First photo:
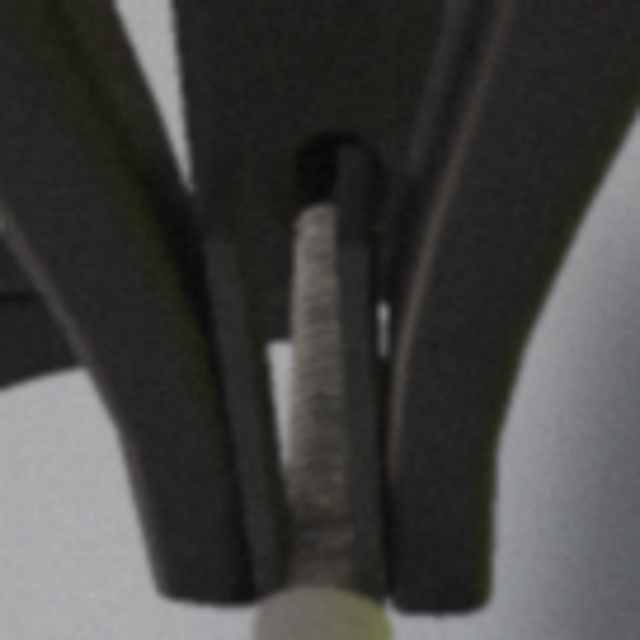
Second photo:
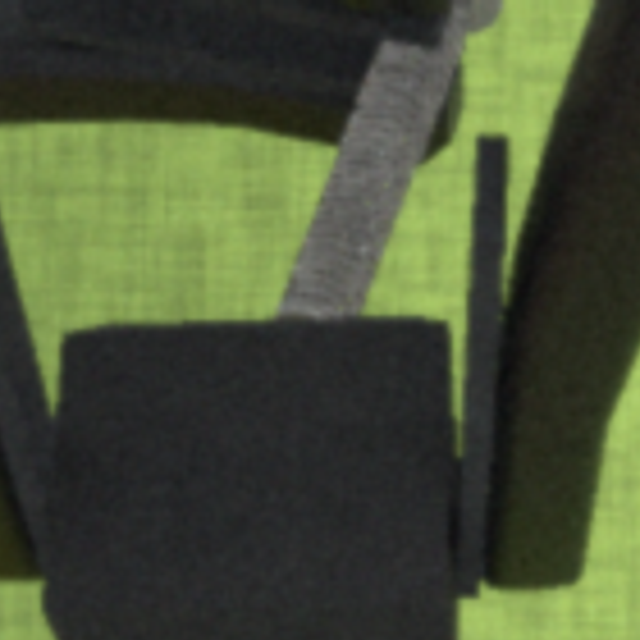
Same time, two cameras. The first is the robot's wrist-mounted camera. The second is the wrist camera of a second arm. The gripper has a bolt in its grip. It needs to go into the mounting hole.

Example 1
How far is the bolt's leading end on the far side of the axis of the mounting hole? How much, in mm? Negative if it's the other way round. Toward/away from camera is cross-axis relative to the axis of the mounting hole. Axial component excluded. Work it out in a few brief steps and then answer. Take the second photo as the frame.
The second photo: tip at x=309, y=336, mounting hole at x=306, y=394
The first photo: tip at x=338, y=231, mounting hole at x=338, y=190
Let g be the gap along the axis, d the offset away from the second photo's camera, and s the offset to the right in the second photo
s ≈ 0.1 mm
In the second photo it looks 4.0 mm out along the axis: 0.82 g - 0.57 d = 4.0
In the first photo it looks 0.2 mm across the axis (right is positive): 0.98 d + 0.22 s = 0.2
Solving: g = 5.0 mm, d = 0.2 mm
Answer: 0.2
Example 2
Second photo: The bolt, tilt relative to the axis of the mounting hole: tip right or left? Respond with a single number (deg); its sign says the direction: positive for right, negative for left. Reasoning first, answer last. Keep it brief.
Tip at x=309, y=336
20 mm back along its center line: x=396, y=111
If it were straight, that would be at x=318, y=107
The difference has a component of 77.9 px right
At about 13.24 px/mm, that's 77.9 / 13.24 = 5.9 mm
Its tail end leans asin(5.9 / 20) = 17° that way, so its tip points left
Answer: -17
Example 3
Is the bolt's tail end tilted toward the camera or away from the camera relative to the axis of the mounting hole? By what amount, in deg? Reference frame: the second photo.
Toward, 3°
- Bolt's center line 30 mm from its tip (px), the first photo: x=323, y=604
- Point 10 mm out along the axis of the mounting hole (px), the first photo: x=334, y=272
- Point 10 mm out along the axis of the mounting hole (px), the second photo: x=311, y=275
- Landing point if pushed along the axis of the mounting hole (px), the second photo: x=307, y=396
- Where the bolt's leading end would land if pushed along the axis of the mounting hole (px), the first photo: x=340, y=191
